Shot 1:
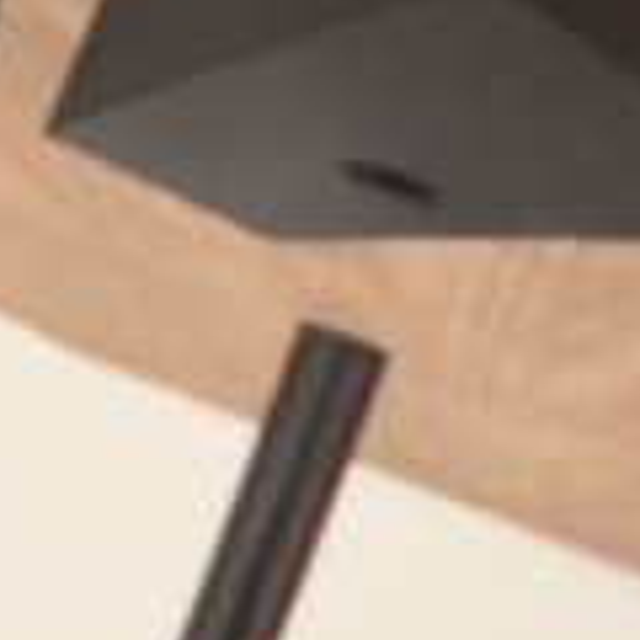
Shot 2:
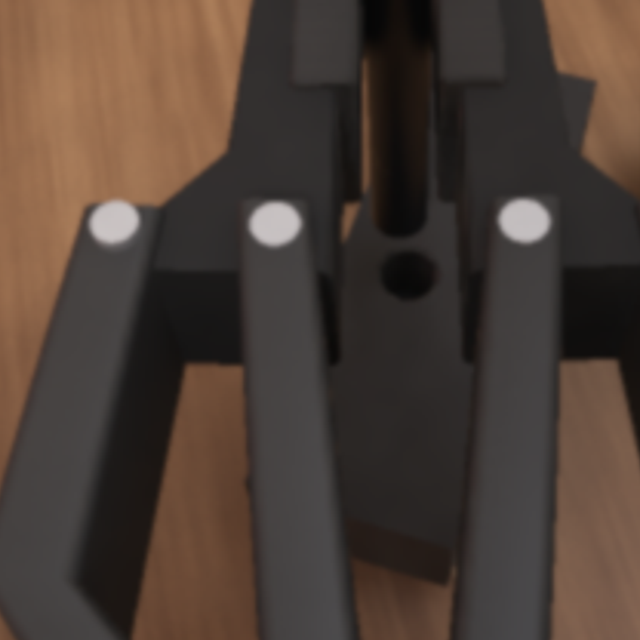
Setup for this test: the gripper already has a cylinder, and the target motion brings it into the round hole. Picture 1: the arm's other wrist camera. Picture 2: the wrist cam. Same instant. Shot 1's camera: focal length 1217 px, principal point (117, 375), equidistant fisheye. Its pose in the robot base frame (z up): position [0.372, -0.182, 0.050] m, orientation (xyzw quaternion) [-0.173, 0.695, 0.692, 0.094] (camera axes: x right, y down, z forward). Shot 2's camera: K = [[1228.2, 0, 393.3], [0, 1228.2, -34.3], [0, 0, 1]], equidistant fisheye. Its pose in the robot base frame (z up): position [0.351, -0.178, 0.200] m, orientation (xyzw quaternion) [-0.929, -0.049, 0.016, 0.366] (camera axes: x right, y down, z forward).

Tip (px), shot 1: (345, 337)
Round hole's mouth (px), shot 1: (390, 185)
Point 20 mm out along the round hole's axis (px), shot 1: (309, 399)
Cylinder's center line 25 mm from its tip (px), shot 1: (244, 601)
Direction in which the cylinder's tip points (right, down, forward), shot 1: [0.36, -0.93, 0.00]
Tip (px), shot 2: (399, 214)
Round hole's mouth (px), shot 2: (408, 273)
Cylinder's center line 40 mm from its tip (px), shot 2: (397, 46)
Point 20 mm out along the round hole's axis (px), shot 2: (410, 209)
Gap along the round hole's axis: 13.6 mm
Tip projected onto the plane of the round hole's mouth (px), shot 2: (399, 257)
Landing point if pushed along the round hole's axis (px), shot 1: (397, 198)
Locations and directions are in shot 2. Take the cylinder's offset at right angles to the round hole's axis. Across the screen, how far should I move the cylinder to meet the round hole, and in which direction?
1.6 mm to the right
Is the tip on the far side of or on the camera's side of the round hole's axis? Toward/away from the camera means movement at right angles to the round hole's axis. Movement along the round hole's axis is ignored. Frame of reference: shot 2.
Far side
